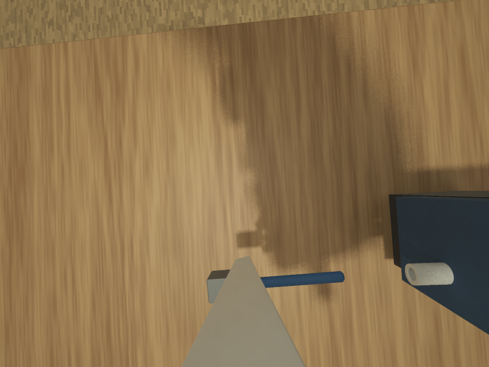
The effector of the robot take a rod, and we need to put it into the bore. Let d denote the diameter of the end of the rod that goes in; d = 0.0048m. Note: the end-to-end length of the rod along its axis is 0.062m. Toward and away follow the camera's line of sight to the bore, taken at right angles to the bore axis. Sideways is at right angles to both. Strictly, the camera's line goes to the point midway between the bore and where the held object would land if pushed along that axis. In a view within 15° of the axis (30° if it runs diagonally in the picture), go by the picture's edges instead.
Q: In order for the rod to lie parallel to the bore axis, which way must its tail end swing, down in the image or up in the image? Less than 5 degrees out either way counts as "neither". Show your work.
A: Tip at (343, 276)
50 mm back along its center line: (234, 284)
If it were straight, that would be at (234, 279)
The difference has a component of 4.7 px down in the image
At about 2.31 px/mm, that's 4.7 / 2.31 = 2.0 mm
Its tail end leans asin(2.0 / 50) = 2° that way, so its tip points up in the image
Final answer: neither
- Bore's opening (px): (411, 274)
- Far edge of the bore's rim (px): (407, 274)
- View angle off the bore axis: 61 degrees
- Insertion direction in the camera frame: [1.00, -0.06, -0.06]
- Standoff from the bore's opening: 29.5 mm
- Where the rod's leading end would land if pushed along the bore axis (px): (410, 274)
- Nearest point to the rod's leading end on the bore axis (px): (343, 276)
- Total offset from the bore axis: 0.2 mm
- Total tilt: 2 degrees
